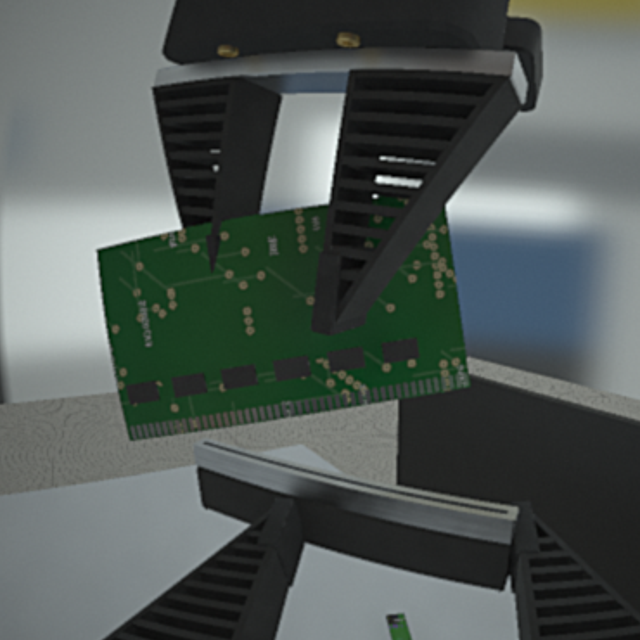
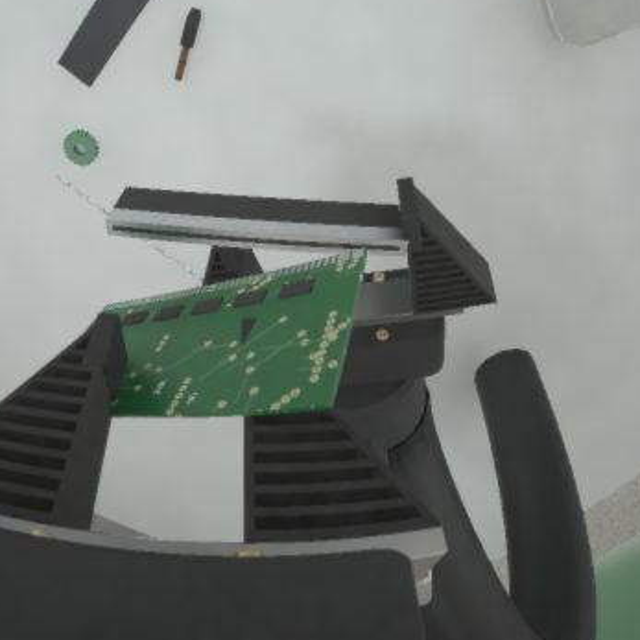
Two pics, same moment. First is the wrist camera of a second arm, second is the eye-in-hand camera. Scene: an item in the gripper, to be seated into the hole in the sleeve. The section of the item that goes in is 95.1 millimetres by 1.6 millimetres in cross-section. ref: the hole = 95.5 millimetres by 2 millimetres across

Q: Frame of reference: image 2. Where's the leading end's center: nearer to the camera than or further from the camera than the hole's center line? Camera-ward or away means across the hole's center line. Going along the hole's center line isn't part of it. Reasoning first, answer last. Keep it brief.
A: Image 2: leading end at (217, 284), hole at (253, 240)
Image 1: leading end at (292, 416), hole at (332, 477)
Let g be the gap along the axis, d the offset away from image 2's camera, and s the offset to the right in image 2
s ≈ -8.0 mm
In image 2 it looks 15.2 mm out along the axis: 0.58 g + 0.81 d + 0.03 s = 15.2
In image 1 it looks 15.7 mm out along the axis: 0.89 g - 0.36 d - 0.28 s = 15.7
Solving: g = 17.7 mm, d = 6.4 mm
=> further
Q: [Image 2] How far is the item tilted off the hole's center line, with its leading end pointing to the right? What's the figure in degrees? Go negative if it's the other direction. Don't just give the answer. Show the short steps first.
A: Leading end at (217, 284)
50 mm back along its center line: (142, 408)
If it were straight, that would be at (184, 419)
The difference has a component of 43.4 px to the left
At about 4.33 px/mm, that's 43.4 / 4.33 = 10.0 mm
Its rear end leans asin(10.0 / 50) = 12° that way, so its leading end points to the right
=> 12
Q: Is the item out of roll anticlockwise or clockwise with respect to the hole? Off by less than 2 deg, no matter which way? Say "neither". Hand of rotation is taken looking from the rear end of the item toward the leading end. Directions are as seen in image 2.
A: anticlockwise
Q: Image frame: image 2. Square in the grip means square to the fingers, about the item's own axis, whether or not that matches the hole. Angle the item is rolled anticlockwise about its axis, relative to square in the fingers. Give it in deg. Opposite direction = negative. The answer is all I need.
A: 28
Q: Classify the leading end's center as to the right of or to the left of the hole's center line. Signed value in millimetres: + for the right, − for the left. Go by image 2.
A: -8.0
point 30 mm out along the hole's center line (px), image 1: (330, 371)
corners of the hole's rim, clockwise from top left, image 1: (206, 444), (210, 442), (500, 509), (498, 513)
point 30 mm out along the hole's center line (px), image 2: (242, 302)
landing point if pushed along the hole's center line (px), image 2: (226, 250)
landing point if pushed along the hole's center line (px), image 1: (295, 477)
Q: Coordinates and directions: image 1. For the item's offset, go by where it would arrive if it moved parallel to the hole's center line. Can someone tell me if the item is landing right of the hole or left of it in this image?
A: It's landing left of it.
